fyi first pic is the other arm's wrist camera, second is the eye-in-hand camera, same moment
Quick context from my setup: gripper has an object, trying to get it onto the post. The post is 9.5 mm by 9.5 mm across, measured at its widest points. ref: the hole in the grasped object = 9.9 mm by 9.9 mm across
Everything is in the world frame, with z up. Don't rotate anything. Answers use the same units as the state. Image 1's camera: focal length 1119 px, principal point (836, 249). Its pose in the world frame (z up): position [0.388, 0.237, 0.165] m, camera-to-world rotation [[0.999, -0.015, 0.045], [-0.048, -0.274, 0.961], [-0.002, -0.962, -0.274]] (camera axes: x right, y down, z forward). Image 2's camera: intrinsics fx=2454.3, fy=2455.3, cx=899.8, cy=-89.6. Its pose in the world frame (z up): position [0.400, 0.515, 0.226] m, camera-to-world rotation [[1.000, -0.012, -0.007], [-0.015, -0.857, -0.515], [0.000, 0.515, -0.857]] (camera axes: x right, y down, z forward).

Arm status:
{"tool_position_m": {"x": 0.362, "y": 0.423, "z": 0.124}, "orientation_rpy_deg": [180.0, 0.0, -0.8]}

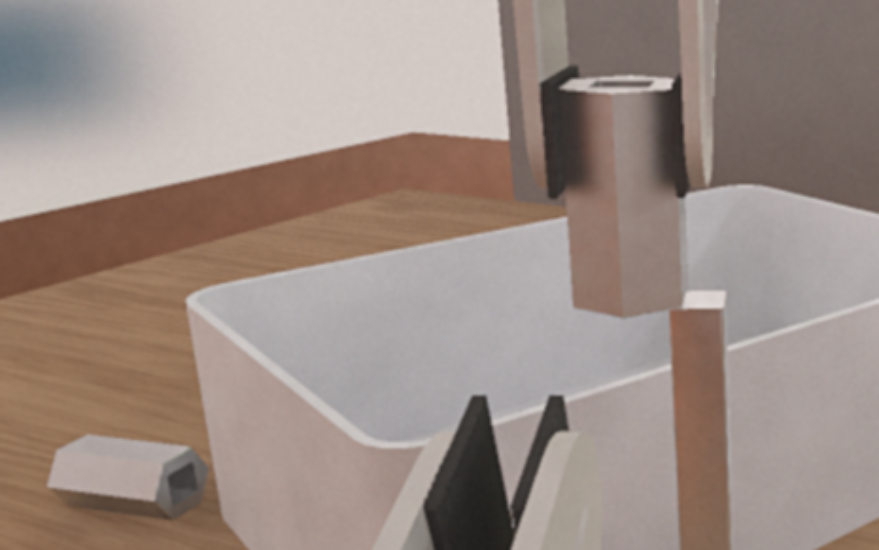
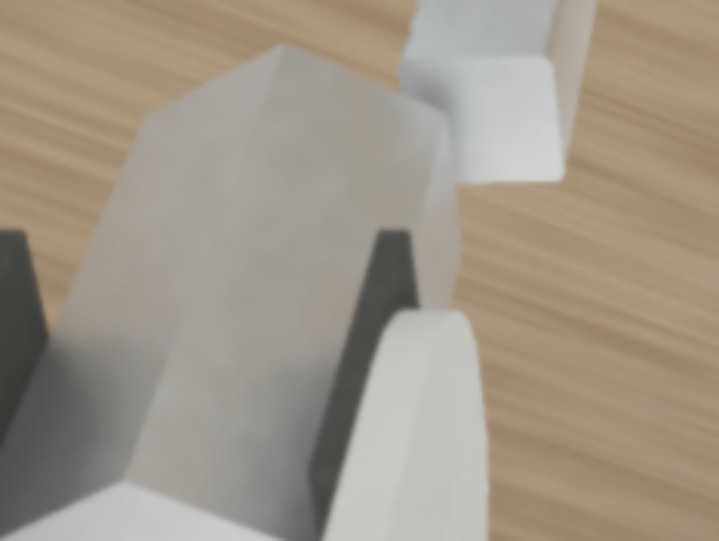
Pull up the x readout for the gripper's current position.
0.362 m
